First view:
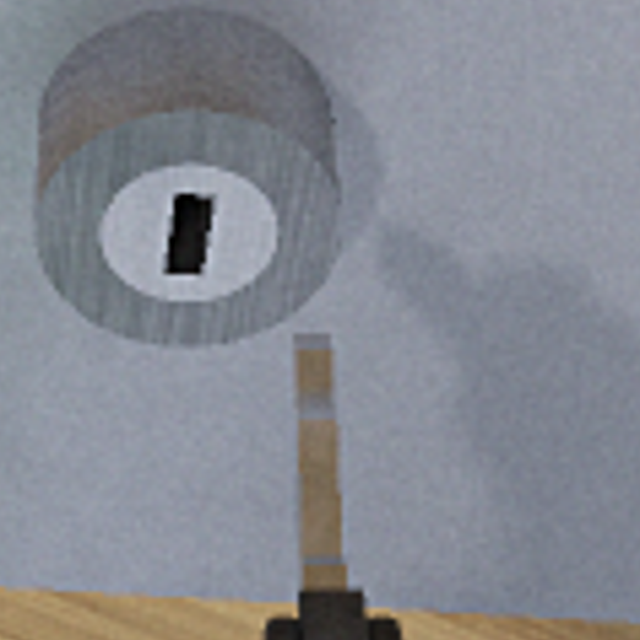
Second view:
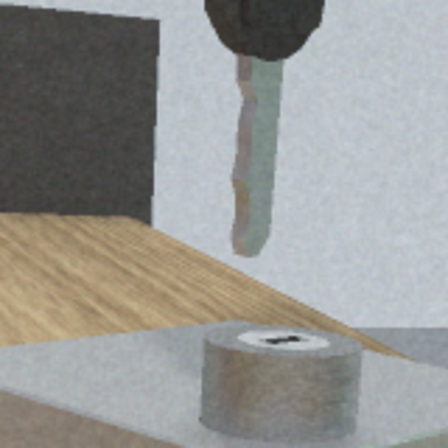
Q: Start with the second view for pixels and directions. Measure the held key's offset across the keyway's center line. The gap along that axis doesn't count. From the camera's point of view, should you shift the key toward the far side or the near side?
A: The near side

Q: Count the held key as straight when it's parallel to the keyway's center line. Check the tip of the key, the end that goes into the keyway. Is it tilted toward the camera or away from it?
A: Away from it

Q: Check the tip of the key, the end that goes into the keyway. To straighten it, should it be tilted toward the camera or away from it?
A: Toward the camera

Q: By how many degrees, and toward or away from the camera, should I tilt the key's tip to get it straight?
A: 2 degrees, toward the camera.

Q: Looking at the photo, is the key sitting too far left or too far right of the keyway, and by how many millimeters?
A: Too far left, 6.3 mm
